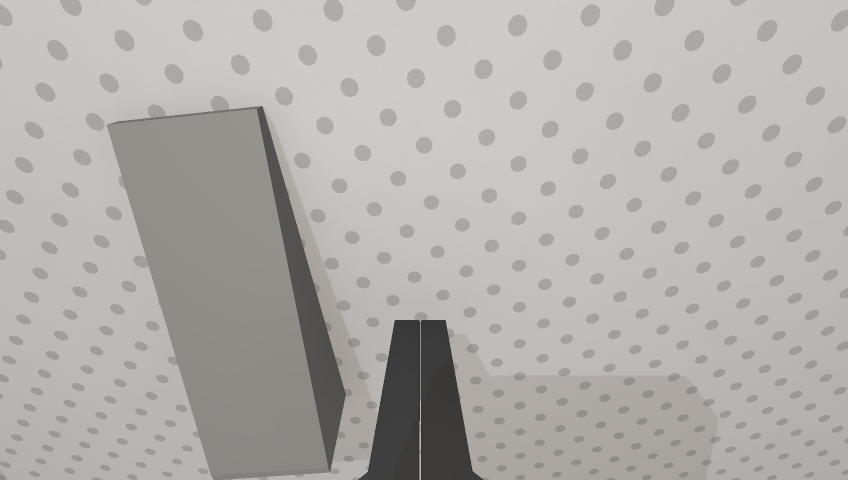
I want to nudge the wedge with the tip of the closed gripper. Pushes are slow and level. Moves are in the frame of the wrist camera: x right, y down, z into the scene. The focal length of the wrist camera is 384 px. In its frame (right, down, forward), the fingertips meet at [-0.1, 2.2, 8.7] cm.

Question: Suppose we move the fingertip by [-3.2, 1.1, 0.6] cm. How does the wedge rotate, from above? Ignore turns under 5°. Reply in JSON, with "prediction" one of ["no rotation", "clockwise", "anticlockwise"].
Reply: {"prediction": "clockwise"}

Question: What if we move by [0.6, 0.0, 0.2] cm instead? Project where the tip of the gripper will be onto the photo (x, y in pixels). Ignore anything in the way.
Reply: [446, 335]
